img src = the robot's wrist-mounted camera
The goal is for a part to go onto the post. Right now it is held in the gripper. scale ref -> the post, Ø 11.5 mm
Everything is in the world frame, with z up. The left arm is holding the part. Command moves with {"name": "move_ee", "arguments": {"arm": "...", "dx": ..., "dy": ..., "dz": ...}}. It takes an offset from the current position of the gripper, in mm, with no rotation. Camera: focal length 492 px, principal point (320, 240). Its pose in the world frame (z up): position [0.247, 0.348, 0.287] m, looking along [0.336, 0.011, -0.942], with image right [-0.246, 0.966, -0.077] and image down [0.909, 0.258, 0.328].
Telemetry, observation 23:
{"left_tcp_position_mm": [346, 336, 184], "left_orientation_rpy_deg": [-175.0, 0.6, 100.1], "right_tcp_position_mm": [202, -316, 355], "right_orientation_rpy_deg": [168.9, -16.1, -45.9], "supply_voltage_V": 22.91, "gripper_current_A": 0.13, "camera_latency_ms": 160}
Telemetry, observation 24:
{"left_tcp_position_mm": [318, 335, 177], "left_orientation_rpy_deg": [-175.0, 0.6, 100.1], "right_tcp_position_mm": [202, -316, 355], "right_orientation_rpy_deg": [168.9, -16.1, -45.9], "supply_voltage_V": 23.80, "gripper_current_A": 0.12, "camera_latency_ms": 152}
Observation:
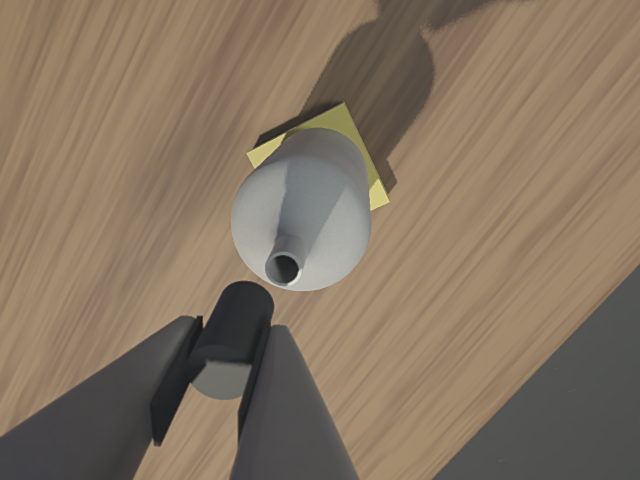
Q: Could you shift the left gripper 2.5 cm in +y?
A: {"name": "move_ee", "arguments": {"arm": "left", "dx": 0, "dy": 25, "dz": 0}}

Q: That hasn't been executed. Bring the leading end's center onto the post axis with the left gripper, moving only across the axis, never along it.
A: {"name": "move_ee", "arguments": {"arm": "left", "dx": -8, "dy": 7, "dz": 0}}
